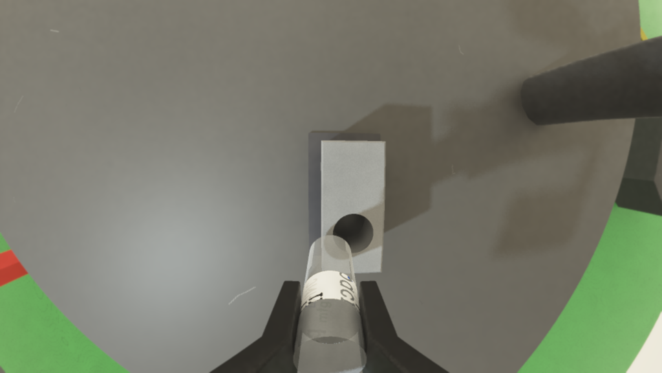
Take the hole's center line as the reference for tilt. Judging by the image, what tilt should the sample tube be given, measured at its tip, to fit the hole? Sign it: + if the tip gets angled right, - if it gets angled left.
-3.9°
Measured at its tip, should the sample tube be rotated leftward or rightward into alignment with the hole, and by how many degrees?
Leftward, 3.9°
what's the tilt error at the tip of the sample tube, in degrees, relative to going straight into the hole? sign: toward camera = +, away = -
+6.4°
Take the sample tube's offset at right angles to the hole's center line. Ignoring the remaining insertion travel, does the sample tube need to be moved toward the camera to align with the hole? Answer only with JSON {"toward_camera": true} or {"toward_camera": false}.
{"toward_camera": true}
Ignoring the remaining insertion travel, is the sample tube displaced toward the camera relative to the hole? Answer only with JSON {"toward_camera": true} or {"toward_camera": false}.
{"toward_camera": false}
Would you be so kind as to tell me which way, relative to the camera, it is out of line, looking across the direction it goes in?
Away from the camera
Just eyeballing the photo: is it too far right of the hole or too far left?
It's too far left.
